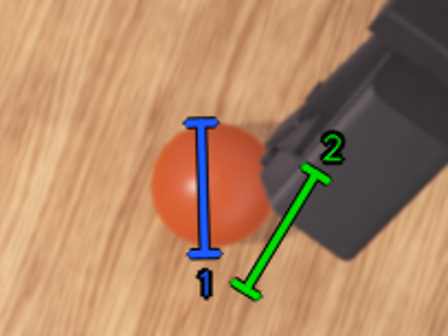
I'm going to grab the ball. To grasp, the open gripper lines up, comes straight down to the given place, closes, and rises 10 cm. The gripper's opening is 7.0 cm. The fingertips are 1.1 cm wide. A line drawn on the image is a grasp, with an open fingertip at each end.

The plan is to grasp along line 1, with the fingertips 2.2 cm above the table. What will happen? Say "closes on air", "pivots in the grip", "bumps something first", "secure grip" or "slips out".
secure grip
